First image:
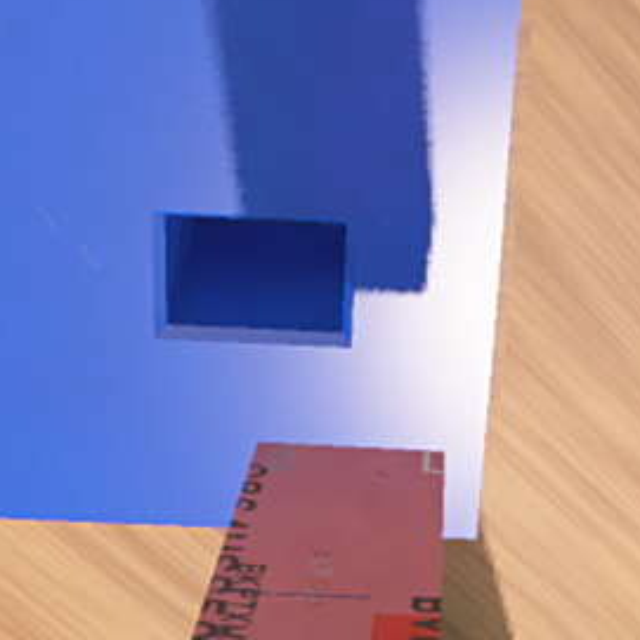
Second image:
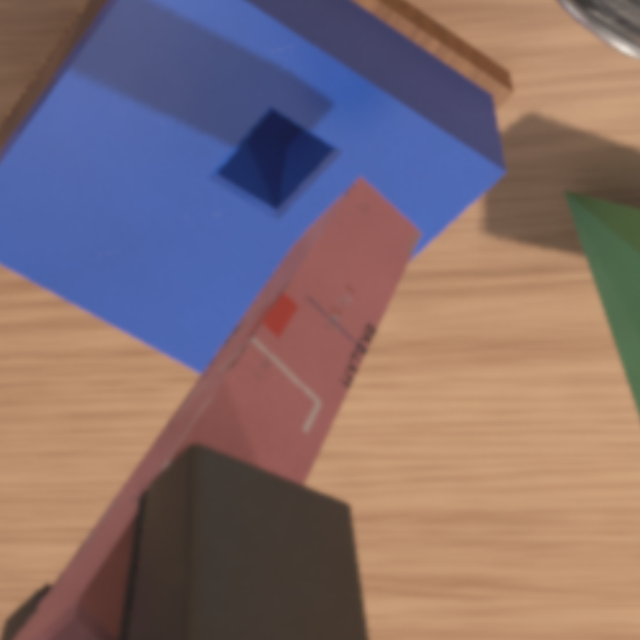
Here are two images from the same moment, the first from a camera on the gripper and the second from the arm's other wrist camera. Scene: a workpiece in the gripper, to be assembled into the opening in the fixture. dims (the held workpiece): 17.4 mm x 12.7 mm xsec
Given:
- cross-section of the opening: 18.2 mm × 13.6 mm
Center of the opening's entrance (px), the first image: [254, 280]
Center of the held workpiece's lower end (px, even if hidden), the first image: [348, 509]
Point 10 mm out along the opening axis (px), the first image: [240, 341]
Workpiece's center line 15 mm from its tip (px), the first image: [335, 583]
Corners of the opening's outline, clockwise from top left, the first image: [162, 219], [346, 228], [342, 339], [164, 331]
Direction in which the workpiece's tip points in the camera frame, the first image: [-0.04, -0.08, 1.00]
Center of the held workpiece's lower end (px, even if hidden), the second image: [358, 235]
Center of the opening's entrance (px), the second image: [274, 165]
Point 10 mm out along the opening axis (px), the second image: [267, 202]
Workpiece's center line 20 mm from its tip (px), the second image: [315, 308]
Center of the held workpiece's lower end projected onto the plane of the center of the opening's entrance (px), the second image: [361, 156]
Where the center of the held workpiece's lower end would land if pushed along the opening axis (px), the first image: [362, 373]
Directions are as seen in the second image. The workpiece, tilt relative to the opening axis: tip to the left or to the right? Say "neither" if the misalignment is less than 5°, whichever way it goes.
Right
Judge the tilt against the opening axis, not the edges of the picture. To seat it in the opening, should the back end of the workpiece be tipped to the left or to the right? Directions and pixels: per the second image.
right
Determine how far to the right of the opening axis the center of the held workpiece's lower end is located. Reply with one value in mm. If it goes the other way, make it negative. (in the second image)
15.3
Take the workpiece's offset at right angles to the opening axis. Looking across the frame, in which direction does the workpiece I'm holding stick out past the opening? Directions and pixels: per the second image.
To the right.
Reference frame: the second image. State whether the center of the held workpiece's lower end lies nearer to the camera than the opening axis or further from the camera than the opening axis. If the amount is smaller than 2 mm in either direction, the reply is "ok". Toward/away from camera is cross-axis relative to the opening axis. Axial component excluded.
Nearer
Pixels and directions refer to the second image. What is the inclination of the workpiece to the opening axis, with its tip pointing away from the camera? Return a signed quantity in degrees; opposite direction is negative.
9.7
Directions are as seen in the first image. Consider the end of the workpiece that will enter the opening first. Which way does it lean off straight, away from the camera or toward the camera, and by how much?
Away from the camera, 19.1°
